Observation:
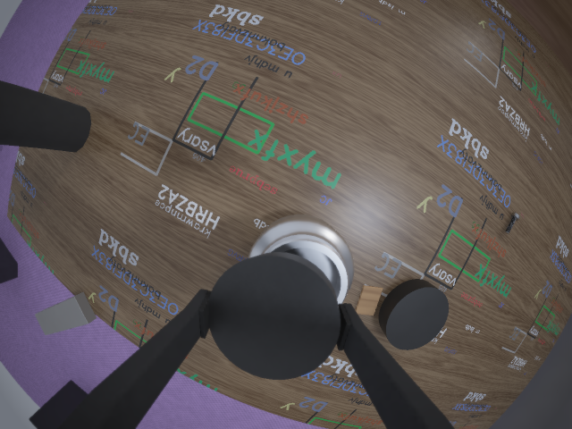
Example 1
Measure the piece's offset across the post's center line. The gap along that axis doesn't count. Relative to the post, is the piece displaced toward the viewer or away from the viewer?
Away from the viewer
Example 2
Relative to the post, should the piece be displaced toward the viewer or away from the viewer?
Toward the viewer
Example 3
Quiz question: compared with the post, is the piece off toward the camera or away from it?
Away from it
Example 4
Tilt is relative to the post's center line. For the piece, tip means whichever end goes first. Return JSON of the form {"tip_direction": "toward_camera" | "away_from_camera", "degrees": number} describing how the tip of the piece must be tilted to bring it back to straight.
{"tip_direction": "toward_camera", "degrees": 10}
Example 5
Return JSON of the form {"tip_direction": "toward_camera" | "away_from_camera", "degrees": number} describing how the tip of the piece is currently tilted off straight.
{"tip_direction": "away_from_camera", "degrees": 10}
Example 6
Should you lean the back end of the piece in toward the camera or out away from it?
away
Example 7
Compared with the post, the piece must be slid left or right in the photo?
Right
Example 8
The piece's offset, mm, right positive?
-12 mm
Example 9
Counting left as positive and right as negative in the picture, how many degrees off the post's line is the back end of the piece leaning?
7°
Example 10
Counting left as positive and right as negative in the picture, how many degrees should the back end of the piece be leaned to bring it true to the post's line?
-7°
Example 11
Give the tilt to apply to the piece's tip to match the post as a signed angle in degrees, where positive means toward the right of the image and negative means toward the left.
-7°
